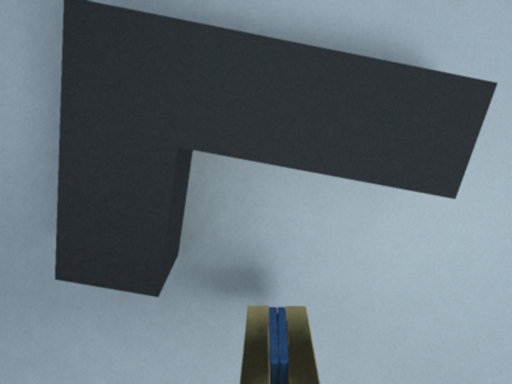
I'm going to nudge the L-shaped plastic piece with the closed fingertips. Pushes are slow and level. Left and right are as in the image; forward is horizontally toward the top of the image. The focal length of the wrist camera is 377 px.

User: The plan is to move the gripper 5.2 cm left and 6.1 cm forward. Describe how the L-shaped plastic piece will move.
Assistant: It slides, and turns clockwise by about 55° (seen from above).
